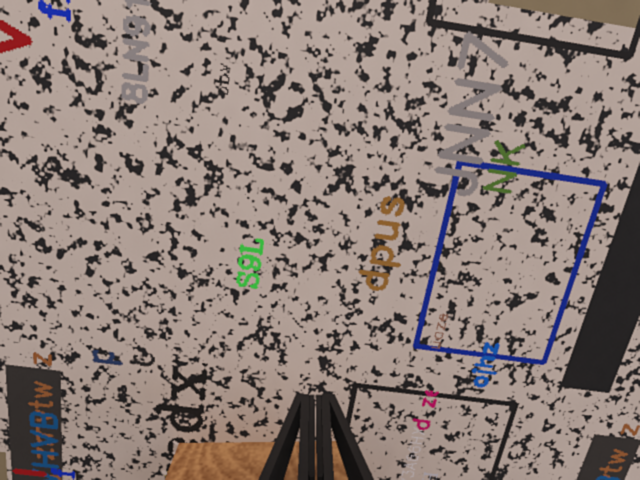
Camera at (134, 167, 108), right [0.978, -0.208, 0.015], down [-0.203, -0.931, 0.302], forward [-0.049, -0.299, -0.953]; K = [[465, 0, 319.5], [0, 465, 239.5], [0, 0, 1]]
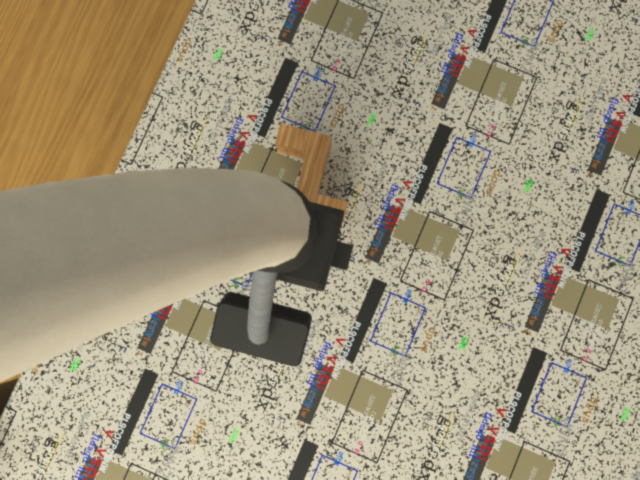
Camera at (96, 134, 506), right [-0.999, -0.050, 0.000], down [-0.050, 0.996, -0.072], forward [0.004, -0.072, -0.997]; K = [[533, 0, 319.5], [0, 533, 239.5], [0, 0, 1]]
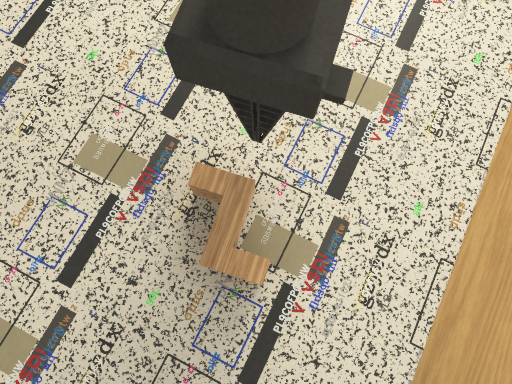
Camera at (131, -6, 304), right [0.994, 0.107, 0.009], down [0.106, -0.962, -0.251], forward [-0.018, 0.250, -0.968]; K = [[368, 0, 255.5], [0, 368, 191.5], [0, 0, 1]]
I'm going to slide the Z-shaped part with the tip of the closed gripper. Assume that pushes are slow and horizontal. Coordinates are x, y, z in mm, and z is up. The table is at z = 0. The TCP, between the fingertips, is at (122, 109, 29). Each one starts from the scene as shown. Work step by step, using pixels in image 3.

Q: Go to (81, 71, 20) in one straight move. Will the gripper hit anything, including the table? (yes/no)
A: Path of the gripper's tip: (257, 139) to (201, 182)
Height above the table: 29 mm to 20 mm
After 39 mm, a finger hits the Z-shaped part at (212, 166).
Answer: yes

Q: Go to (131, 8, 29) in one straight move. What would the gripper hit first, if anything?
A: Path of the gripper's tip: (257, 139) to (255, 268)
Height above the table: 29 mm to 29 mm
After 34 mm, a finger hits the Z-shaped part at (252, 180).
Answer: The Z-shaped part
